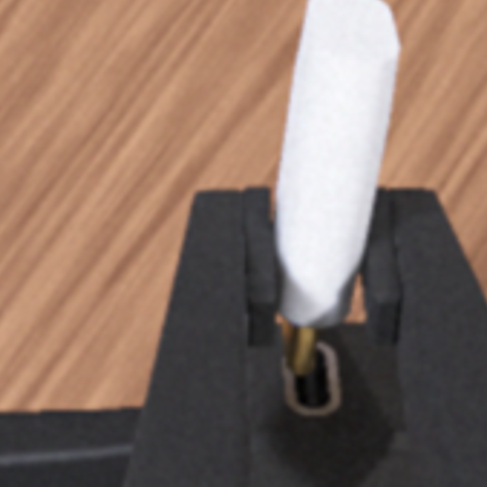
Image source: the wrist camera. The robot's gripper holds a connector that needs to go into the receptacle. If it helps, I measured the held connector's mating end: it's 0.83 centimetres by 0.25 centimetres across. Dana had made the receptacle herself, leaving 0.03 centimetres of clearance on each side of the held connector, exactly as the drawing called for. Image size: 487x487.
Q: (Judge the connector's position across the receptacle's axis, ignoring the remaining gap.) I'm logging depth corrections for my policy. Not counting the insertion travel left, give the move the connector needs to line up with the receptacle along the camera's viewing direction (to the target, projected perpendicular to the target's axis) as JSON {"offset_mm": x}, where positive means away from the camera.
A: {"offset_mm": -1.5}
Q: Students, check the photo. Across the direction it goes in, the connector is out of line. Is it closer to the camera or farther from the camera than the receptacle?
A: Farther
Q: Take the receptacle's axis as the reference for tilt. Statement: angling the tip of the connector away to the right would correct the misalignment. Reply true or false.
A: true
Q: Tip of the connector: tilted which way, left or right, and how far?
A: 6.2° to the left
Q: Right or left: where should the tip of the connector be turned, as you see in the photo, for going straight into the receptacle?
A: right
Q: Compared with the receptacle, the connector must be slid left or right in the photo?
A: Right
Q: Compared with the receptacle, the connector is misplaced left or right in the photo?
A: Left
